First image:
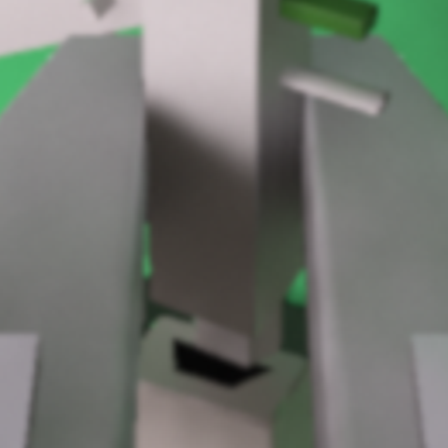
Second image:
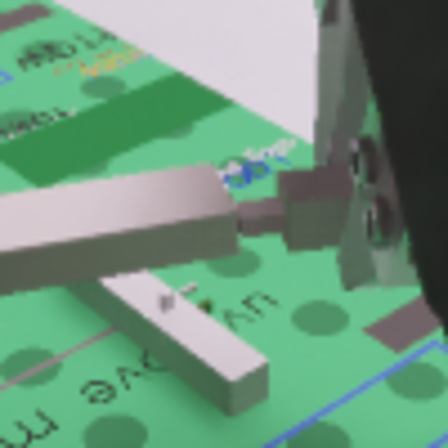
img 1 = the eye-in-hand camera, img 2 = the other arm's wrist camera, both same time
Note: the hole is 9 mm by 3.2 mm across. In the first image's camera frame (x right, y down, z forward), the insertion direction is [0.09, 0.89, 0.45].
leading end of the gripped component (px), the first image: (228, 346)
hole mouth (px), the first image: (212, 366)
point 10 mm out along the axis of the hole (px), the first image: (199, 263)
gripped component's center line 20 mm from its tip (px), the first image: (228, 138)
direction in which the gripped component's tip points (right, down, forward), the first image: [0.00, 0.87, 0.50]
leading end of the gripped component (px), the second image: (237, 216)
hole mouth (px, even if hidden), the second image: (227, 207)
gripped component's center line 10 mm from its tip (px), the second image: (306, 209)
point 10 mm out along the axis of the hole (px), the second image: (294, 196)
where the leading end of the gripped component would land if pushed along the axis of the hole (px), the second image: (228, 218)
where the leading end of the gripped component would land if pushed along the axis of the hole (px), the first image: (230, 359)
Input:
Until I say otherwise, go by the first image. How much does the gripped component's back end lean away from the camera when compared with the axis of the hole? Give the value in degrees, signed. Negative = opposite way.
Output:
-3
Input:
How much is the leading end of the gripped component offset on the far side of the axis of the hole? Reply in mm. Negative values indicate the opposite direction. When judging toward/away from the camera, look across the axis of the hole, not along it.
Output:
0.5
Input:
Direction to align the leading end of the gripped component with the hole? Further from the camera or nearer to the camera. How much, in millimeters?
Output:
nearer, 0.5 mm
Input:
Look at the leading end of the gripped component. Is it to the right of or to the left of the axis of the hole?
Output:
right
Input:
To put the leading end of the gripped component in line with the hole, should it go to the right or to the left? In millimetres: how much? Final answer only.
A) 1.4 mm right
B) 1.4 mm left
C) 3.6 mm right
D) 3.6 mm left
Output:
B
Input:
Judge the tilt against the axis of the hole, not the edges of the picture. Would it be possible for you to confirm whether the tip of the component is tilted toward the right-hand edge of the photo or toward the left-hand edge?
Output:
It is tilted toward the left-hand edge.
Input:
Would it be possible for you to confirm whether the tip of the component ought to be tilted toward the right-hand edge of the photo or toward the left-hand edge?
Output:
It ought to be tilted toward the right-hand edge.
